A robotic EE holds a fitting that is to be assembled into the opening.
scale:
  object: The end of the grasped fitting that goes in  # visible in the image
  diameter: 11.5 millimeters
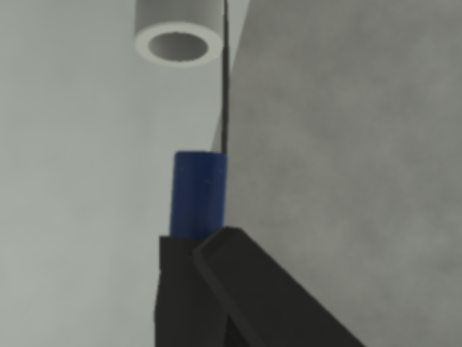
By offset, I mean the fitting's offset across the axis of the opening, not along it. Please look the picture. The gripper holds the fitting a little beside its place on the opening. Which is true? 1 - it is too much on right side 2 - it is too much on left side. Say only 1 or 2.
1

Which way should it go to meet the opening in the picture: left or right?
Left

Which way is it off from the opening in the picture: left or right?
Right

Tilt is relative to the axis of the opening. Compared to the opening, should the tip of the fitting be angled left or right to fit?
Left.

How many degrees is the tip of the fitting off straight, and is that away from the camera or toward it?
9°, toward the camera
